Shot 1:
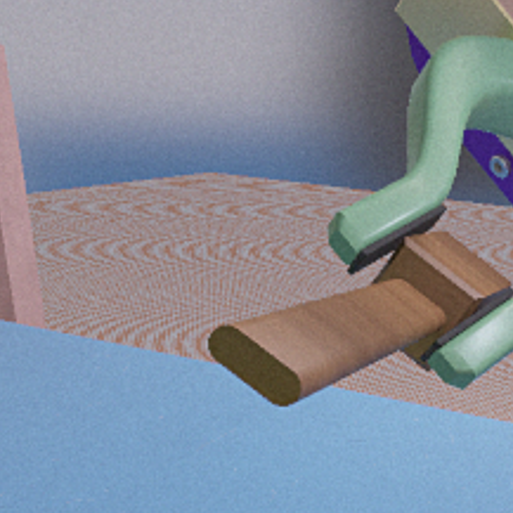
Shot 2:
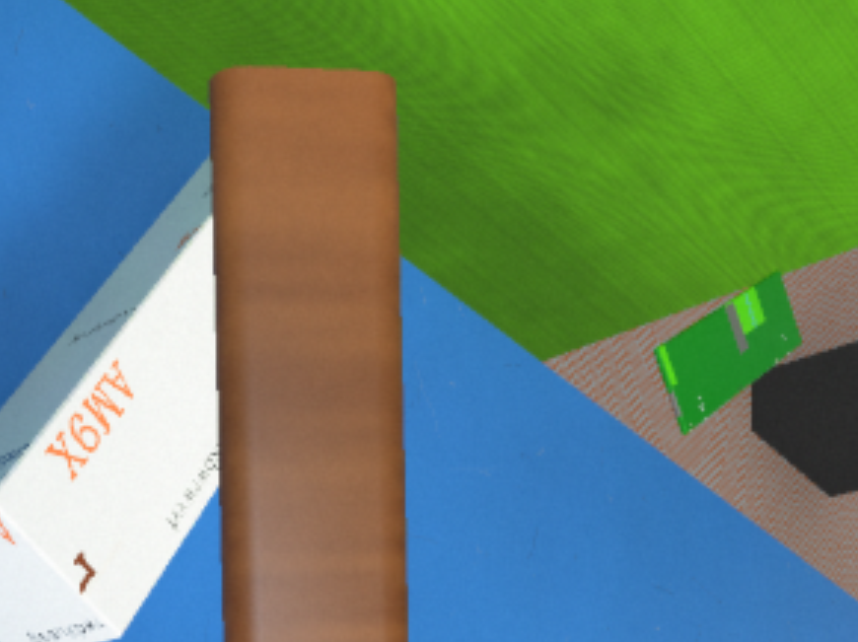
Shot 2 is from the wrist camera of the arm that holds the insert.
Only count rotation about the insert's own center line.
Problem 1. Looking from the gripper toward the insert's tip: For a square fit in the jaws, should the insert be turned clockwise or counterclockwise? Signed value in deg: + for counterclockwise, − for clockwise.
12
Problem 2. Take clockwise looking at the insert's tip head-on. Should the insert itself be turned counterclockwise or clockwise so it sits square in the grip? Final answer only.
clockwise
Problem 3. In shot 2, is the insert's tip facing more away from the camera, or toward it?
away
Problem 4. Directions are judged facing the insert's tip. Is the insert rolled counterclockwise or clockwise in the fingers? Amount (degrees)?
counterclockwise, 12°
